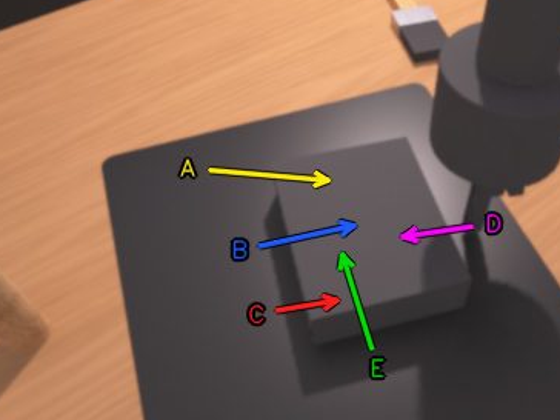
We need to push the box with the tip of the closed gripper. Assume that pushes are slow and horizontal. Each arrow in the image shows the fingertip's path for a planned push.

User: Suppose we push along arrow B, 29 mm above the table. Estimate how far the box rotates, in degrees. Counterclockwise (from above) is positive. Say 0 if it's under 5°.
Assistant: 0
